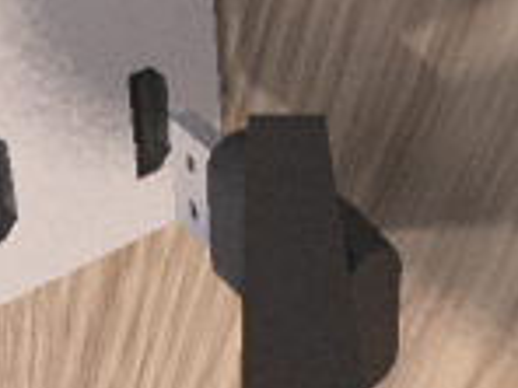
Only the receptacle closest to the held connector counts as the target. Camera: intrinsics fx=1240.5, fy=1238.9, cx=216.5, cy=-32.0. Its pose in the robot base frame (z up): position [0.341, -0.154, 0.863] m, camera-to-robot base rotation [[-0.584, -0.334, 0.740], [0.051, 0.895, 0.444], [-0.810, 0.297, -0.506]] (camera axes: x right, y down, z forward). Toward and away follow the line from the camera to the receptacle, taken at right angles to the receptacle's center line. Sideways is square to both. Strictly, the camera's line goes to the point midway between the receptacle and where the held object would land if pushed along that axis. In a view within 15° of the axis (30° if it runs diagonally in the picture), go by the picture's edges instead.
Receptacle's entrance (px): (151, 121)
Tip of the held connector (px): (188, 161)
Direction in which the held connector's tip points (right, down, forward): [-0.57, -0.37, 0.74]
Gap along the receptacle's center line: 9.0 mm
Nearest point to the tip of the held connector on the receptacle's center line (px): (195, 155)
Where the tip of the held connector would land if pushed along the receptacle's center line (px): (144, 126)

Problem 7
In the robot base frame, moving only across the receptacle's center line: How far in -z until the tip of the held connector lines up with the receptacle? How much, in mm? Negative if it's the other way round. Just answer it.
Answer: 1.0

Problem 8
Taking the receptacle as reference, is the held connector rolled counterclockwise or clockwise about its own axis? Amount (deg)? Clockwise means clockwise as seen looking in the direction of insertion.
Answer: 0°

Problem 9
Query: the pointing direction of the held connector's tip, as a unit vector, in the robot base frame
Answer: [1.00, -0.03, -0.02]

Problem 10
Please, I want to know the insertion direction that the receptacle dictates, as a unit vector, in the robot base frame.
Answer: [1.00, 0.00, 0.00]

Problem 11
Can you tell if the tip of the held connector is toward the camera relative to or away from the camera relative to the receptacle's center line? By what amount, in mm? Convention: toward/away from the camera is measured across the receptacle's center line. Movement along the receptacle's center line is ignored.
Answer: Toward, 0.3 mm

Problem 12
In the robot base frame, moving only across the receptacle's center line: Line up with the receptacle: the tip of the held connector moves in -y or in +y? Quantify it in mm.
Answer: -y, 0.3 mm

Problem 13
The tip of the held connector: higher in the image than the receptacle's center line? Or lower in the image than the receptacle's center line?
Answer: Lower

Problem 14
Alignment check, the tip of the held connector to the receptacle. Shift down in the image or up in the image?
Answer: Up

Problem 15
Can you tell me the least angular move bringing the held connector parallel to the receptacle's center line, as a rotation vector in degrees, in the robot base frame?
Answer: [0, -1, 2]
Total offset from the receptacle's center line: 1.0 mm
